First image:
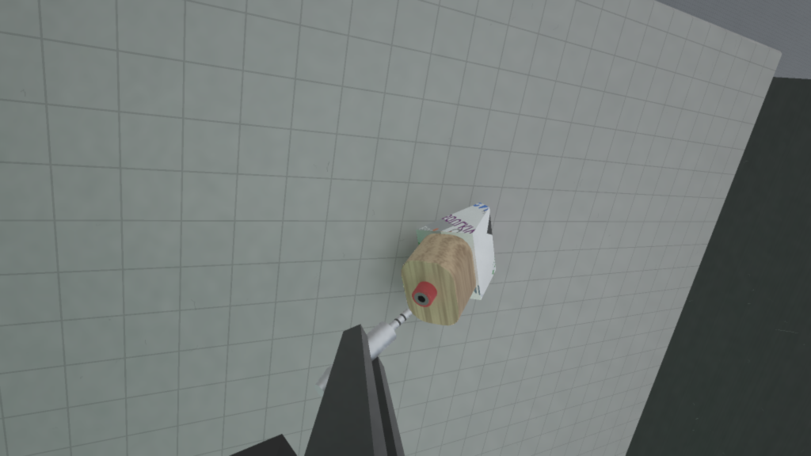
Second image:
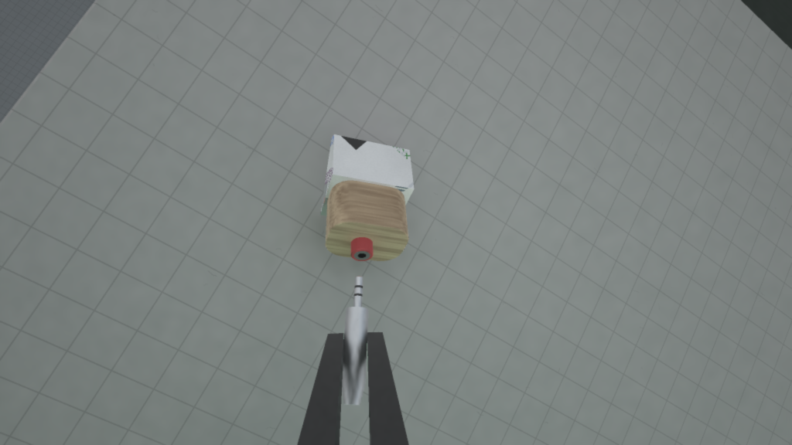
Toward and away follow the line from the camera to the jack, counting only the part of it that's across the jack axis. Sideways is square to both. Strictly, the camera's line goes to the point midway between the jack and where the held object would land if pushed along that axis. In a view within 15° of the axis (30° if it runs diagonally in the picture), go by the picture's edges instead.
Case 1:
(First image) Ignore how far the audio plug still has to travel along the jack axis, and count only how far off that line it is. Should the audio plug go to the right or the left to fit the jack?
It should go to the right.

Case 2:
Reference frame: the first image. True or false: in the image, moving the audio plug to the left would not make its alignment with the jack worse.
False

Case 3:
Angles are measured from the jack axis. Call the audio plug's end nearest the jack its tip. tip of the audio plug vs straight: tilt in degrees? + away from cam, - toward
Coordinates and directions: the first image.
-9°

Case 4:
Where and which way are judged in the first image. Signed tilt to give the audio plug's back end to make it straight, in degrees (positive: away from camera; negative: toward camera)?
-9°

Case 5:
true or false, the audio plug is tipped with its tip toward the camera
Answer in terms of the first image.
true

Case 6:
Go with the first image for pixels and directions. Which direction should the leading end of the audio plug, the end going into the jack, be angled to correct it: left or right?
left
